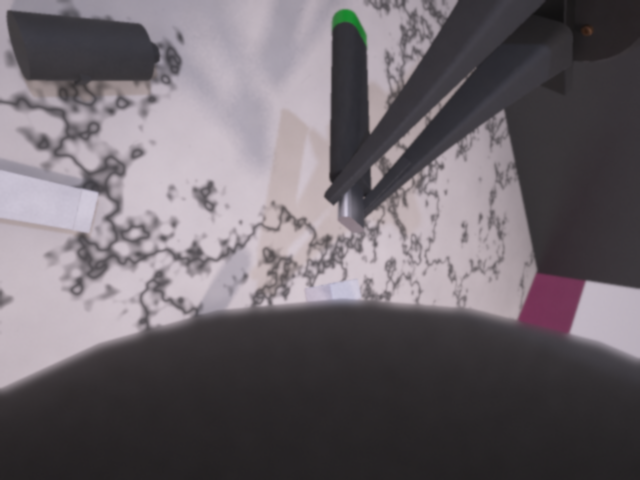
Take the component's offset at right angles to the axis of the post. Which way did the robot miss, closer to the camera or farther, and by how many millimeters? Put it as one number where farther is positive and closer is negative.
-6.0 mm

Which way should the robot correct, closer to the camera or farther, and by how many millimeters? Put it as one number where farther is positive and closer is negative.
+6.0 mm

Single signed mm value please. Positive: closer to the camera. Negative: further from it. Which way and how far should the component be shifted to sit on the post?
-6.0

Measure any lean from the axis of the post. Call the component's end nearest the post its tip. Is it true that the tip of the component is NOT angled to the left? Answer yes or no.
no

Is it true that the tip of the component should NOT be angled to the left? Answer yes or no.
yes

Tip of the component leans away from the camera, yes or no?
No

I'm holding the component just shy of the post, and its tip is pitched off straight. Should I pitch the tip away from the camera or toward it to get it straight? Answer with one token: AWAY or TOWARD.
AWAY

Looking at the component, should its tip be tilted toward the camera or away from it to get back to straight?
away

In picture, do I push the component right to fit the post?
Yes

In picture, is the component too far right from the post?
No

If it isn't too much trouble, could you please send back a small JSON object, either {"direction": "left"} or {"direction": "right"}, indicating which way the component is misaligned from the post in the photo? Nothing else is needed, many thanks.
{"direction": "left"}
